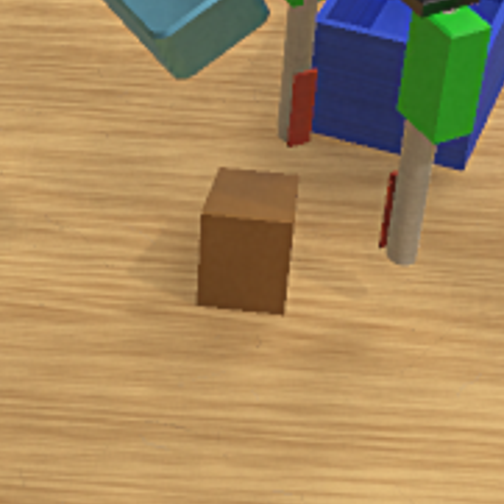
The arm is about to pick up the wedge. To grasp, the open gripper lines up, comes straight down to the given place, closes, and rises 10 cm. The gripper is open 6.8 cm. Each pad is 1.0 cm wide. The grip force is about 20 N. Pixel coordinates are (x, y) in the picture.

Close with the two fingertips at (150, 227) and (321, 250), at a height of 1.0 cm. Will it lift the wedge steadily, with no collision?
Yes.
